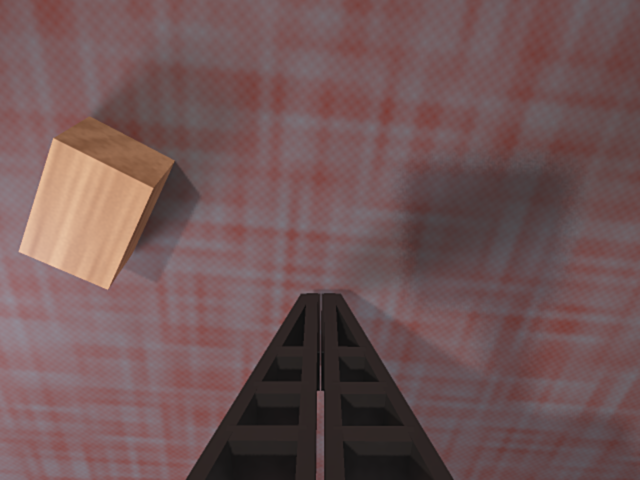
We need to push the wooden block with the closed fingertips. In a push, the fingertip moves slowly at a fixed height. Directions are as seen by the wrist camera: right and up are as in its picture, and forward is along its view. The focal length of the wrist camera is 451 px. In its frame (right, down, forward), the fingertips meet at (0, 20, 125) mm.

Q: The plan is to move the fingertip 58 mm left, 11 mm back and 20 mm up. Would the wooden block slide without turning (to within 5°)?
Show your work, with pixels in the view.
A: The push goes from (320, 311) to (89, 239).
In the view, it goes mostly left.
The center of mass is at (98, 205).
The push's line passes below the center of mass.
Pushing left, below the center of mass, turns it clockwise.
Answer: No

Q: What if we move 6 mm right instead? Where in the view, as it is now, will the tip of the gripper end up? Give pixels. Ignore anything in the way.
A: (343, 311)

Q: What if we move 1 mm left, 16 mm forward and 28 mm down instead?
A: (317, 394)
